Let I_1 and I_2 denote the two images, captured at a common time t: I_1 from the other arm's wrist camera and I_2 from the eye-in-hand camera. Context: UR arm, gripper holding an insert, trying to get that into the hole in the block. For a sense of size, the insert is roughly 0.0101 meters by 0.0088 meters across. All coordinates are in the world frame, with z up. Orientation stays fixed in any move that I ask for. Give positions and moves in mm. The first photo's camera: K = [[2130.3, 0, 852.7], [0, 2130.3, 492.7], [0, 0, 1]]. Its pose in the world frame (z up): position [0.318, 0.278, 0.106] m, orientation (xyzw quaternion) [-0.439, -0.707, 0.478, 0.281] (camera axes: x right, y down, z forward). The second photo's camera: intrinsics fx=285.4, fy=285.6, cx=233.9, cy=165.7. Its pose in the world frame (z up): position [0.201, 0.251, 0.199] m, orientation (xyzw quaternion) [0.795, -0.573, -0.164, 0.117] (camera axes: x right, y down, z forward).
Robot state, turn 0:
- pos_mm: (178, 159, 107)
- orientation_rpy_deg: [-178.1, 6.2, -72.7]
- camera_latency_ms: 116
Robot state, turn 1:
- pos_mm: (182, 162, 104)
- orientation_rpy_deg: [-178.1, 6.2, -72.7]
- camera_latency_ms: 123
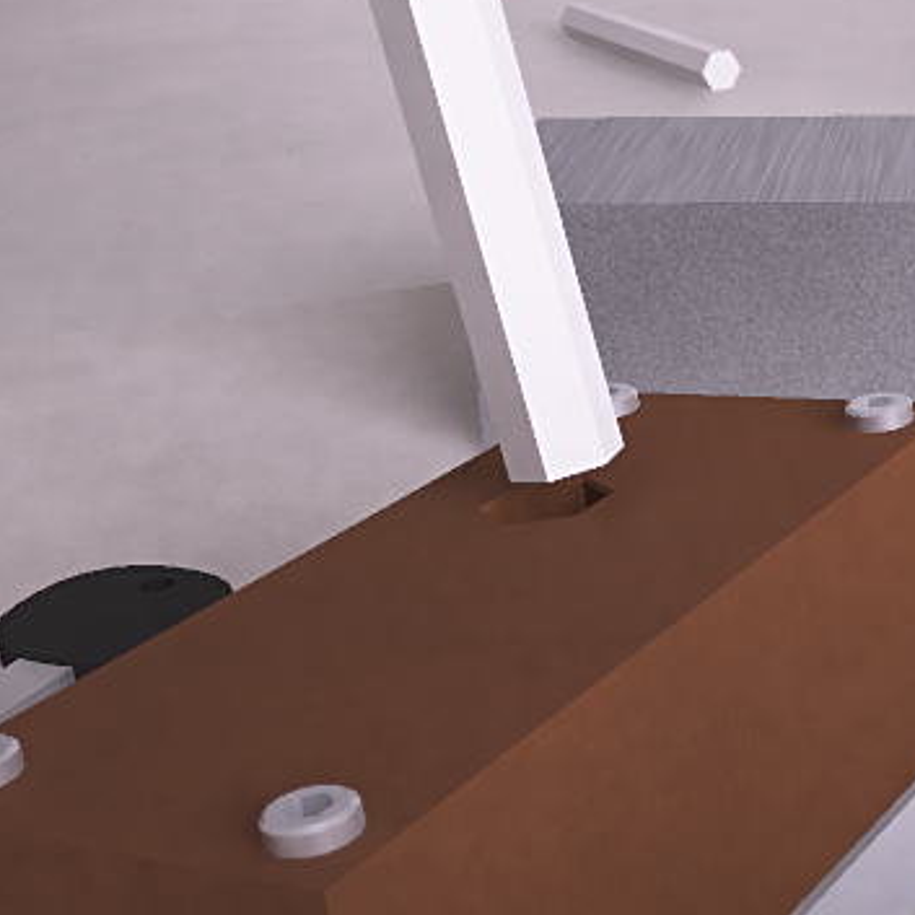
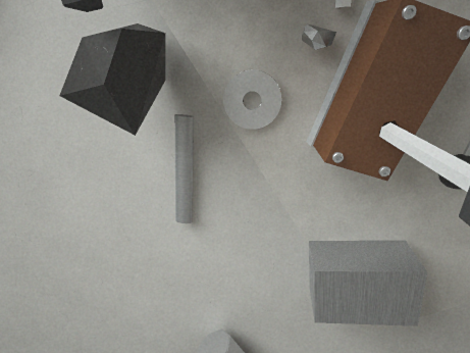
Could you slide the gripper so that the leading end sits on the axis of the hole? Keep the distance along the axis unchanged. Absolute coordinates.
(183, 159, 104)
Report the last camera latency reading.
123 ms
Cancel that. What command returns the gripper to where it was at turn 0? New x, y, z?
(178, 159, 107)
